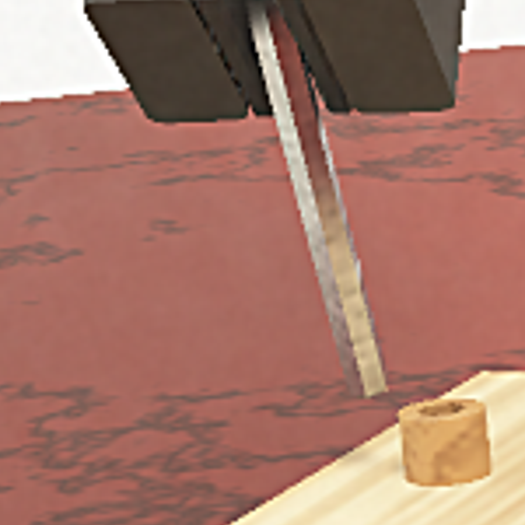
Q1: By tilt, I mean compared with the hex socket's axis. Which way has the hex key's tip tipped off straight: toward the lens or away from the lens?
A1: Away from the lens, by 10°.

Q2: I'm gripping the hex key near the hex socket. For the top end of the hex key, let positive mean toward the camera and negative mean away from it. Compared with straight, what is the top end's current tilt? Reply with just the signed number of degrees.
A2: 10

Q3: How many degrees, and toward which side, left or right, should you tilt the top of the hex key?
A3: 7 degrees, right

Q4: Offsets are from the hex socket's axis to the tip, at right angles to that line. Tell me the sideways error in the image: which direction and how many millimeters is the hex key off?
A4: Left, 5.1 mm

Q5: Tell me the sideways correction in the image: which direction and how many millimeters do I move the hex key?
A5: Right, 5.1 mm

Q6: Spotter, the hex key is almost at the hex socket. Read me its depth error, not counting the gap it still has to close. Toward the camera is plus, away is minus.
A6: -1.8 mm
